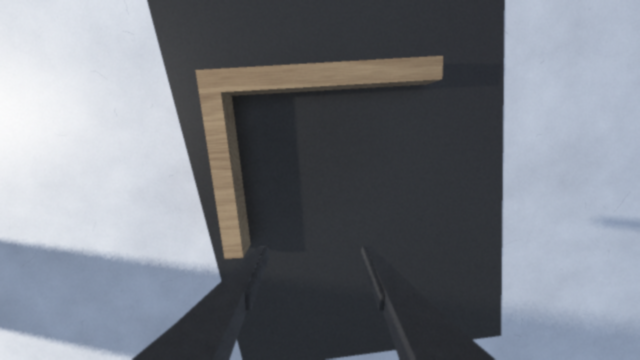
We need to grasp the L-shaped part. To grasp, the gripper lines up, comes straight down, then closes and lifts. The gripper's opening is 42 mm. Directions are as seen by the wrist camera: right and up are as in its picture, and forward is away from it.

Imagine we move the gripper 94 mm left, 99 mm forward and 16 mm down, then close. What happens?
A finger hits the L-shaped part on the way in.

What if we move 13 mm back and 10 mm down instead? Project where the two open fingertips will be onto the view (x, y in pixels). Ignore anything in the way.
(262, 285) and (366, 285)

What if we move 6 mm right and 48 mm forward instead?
(292, 230) and (358, 230)

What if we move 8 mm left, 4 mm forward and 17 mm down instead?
(254, 285) and (343, 285)
